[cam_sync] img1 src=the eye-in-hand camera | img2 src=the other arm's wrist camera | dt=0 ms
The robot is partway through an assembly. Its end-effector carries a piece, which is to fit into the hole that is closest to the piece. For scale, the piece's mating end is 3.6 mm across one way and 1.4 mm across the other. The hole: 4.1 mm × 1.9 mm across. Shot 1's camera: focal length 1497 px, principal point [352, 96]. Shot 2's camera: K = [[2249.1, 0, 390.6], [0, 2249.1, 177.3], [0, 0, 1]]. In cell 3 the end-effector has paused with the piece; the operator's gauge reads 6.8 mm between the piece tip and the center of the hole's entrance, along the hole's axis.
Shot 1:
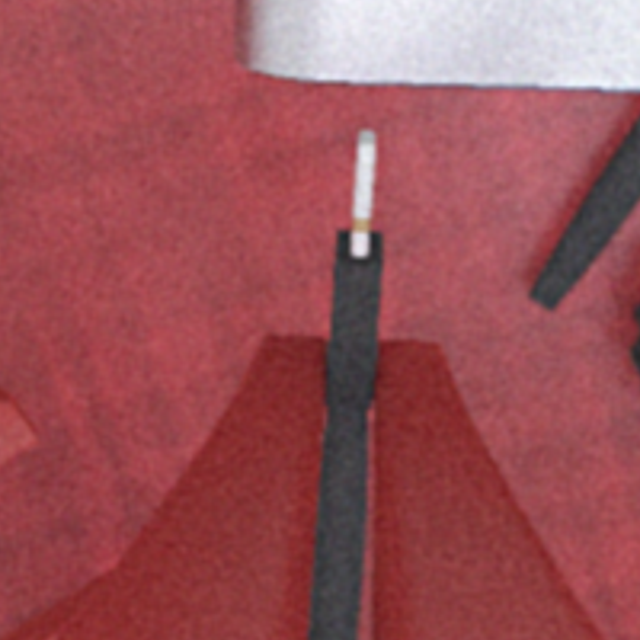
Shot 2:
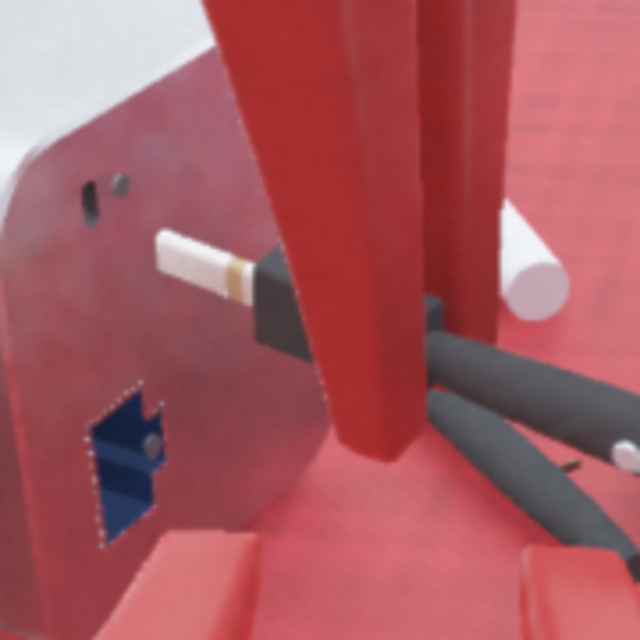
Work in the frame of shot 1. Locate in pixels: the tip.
[367, 138]
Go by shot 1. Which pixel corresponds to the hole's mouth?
[371, 67]
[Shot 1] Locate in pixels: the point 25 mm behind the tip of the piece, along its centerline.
[349, 391]
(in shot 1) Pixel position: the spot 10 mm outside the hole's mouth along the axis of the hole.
[366, 182]
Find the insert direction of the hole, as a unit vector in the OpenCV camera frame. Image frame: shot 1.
[0.04, -0.97, -0.23]
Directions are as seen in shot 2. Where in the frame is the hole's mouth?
[90, 204]
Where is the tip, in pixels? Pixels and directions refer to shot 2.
[162, 250]
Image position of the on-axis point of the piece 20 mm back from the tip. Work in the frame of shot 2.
[375, 332]
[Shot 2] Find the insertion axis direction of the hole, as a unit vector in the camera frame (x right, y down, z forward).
[-0.85, -0.19, 0.49]
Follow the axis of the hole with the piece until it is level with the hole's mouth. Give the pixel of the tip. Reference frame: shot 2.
[94, 233]
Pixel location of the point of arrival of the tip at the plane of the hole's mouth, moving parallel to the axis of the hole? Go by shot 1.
[370, 61]
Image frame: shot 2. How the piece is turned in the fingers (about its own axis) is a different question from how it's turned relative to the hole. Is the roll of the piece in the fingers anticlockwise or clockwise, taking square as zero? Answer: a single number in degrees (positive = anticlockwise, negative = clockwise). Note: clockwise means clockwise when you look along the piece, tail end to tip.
0
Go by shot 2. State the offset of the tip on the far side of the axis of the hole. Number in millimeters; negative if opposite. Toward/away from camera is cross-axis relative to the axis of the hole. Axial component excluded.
1.5
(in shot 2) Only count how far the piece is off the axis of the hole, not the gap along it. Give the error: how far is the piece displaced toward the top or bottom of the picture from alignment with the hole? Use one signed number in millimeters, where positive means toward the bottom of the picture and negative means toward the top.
+2.2 mm
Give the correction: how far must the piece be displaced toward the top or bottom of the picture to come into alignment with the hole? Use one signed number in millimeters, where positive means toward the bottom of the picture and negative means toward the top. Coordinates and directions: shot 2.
-2.2 mm
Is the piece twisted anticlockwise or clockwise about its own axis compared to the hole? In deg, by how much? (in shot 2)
5° anticlockwise
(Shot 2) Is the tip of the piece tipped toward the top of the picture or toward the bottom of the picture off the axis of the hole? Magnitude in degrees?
6° up
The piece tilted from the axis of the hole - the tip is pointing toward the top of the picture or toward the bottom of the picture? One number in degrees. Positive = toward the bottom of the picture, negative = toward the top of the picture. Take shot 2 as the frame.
-6
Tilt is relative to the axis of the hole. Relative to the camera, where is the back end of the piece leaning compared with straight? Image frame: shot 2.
Away from the camera
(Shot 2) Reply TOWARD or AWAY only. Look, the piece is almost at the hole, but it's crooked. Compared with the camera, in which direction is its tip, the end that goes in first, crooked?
TOWARD
